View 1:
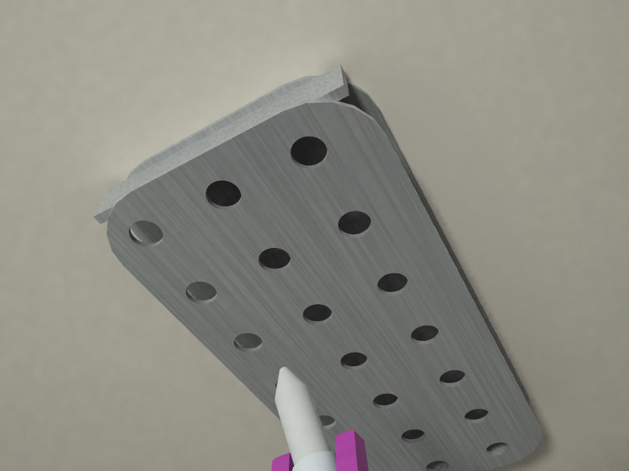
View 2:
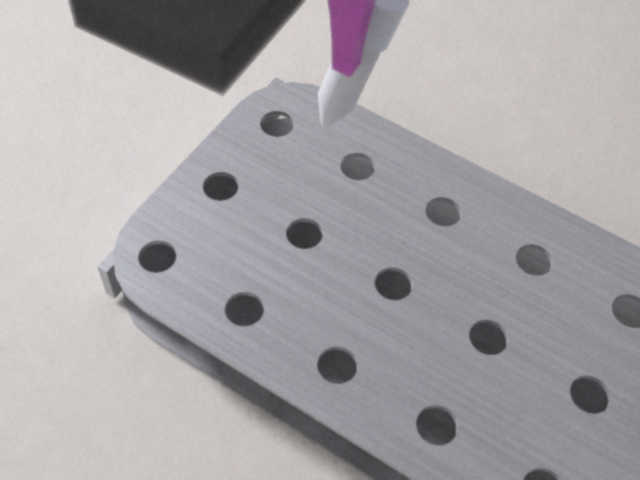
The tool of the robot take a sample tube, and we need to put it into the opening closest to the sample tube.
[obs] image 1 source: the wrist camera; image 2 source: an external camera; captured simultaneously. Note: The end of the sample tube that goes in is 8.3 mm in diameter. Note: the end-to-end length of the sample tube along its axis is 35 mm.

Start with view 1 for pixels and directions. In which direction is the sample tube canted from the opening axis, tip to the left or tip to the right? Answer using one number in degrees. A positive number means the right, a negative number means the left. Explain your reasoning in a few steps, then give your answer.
Tip at (283, 369)
20 mm back along its center line: (308, 443)
If it were straight, that would be at (281, 445)
The difference has a component of 26.5 px to the right
At about 4.7 px/mm, that's 26.5 / 4.7 = 5.6 mm
Its tail end leans asin(5.6 / 20) = 16° that way, so its tip points to the left
Answer: -16
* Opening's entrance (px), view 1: (274, 260)
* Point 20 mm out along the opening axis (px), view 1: (271, 308)
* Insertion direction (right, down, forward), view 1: [-0.02, -0.61, 0.79]
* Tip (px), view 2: (325, 124)
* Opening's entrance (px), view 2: (304, 233)
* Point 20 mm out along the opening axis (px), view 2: (307, 187)
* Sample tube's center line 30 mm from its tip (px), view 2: (375, 15)
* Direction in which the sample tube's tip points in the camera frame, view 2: [-0.32, 0.60, 0.74]
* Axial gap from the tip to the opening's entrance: 40.7 mm
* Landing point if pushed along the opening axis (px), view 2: (316, 228)
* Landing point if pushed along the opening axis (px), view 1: (286, 260)
